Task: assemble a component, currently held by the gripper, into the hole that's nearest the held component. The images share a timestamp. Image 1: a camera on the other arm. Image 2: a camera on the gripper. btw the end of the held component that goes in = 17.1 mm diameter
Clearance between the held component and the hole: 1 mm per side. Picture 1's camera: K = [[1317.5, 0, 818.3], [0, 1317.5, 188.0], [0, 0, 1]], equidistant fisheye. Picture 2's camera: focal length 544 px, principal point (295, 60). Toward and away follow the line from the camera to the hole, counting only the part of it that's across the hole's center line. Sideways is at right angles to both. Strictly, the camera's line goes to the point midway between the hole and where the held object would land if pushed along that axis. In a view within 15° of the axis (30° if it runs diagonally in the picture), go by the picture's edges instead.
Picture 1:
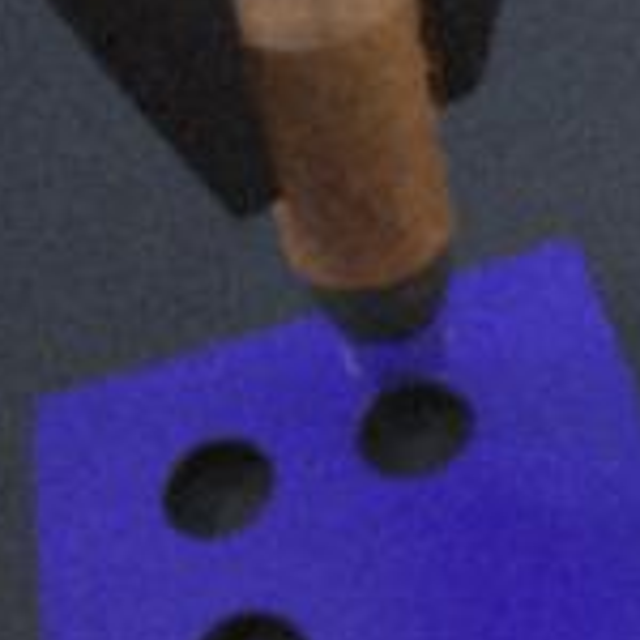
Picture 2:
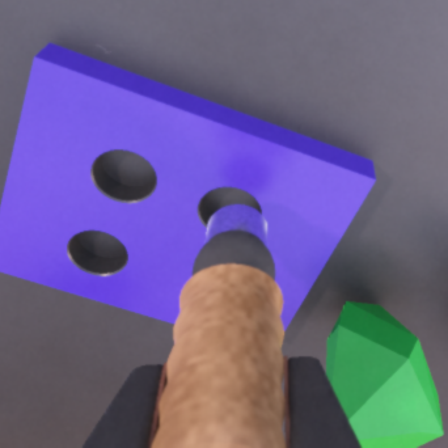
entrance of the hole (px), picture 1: (413, 427)
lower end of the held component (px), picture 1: (400, 349)
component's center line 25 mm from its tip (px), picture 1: (369, 232)
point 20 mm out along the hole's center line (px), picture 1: (383, 349)
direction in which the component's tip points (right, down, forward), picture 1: [-0.04, 0.75, 0.66]
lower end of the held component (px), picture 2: (237, 227)
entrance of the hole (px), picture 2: (229, 212)
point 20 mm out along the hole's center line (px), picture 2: (219, 262)
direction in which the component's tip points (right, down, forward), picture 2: [-0.04, -0.42, 0.91]
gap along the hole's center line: 12 mm
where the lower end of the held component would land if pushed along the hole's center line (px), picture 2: (242, 199)
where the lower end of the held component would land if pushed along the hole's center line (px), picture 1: (416, 394)
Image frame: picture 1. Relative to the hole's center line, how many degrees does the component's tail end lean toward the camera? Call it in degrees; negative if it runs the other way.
-2
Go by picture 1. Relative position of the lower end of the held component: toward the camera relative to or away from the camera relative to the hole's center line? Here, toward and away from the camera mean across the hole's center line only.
away
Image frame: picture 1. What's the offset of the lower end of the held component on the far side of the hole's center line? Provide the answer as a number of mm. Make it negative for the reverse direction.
6
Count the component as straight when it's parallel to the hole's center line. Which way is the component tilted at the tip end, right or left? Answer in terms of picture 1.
Left
